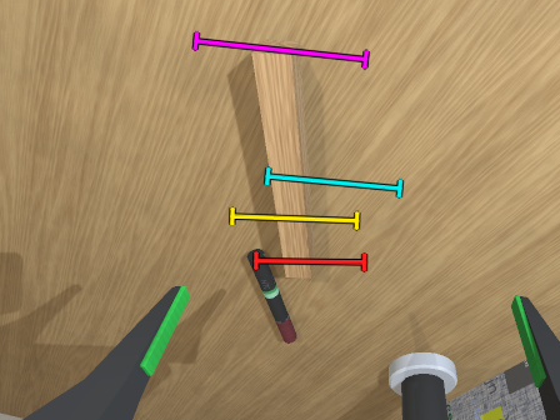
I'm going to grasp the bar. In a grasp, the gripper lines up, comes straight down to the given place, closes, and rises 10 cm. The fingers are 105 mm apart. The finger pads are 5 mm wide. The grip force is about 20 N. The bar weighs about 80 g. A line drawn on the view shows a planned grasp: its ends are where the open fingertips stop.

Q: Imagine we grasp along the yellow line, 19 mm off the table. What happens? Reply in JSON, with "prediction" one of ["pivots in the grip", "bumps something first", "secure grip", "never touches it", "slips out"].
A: {"prediction": "secure grip"}
